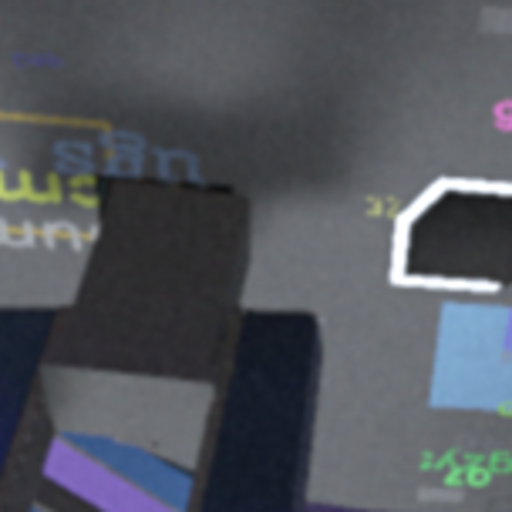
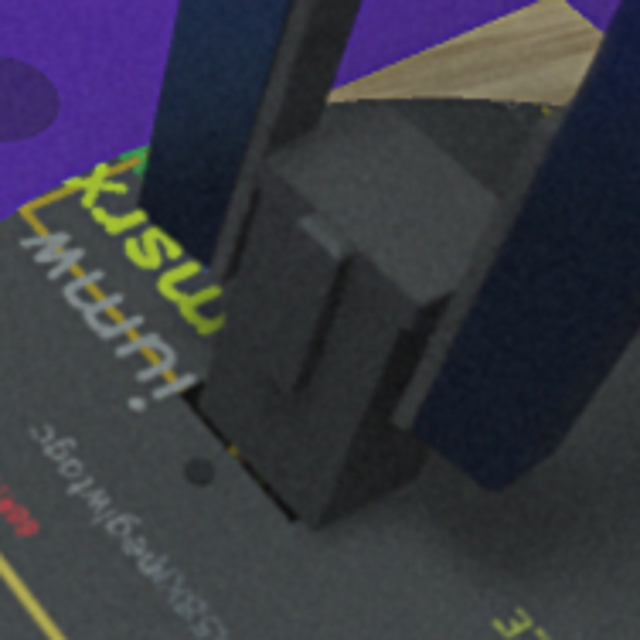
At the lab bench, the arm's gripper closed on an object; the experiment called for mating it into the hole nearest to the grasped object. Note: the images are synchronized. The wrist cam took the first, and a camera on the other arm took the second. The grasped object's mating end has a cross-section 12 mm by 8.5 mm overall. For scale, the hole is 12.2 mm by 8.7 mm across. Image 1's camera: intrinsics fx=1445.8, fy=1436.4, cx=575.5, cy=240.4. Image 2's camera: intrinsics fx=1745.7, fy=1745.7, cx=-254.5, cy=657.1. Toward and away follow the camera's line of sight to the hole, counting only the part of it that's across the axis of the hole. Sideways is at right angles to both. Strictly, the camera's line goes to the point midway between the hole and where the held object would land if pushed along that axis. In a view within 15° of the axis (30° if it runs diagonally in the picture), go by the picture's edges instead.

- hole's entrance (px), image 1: (165, 212)
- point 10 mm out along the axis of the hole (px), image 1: (147, 293)
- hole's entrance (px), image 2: (284, 431)
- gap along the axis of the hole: 0.6 mm
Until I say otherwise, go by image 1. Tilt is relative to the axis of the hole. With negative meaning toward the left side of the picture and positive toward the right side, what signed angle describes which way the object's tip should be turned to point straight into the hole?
-3.0°
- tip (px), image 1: (185, 218)
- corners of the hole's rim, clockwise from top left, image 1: (92, 173), (233, 184), (234, 250), (100, 240)
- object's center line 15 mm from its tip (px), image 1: (148, 345)
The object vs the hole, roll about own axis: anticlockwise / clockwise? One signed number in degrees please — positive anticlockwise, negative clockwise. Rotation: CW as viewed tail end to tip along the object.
-0.6
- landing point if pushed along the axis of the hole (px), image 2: (302, 450)
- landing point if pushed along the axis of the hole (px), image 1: (186, 214)
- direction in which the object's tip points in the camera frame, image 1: [0.02, -0.73, 0.68]
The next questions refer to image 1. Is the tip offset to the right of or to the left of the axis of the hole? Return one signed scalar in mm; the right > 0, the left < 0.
1.8
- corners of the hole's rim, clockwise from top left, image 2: (176, 392), (278, 343), (395, 470), (291, 524)
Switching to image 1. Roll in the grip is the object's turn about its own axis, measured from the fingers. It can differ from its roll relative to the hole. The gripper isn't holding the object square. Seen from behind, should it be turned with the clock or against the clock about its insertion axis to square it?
It should be turned against the clock.
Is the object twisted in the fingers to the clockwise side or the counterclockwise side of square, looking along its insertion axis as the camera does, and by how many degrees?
the clockwise side, 8.5 degrees
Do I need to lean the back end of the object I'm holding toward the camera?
Yes.
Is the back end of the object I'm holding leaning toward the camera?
No.
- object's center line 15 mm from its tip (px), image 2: (368, 282)
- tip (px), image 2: (304, 445)
